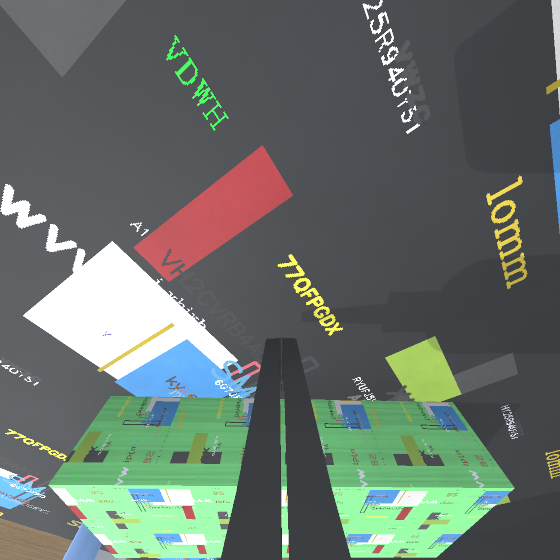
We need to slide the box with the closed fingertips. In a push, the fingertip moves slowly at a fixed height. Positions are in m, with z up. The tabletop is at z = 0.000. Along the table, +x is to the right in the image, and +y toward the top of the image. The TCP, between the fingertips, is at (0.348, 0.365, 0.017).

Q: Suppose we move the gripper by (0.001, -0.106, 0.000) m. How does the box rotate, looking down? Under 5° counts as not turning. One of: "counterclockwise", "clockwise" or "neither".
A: neither
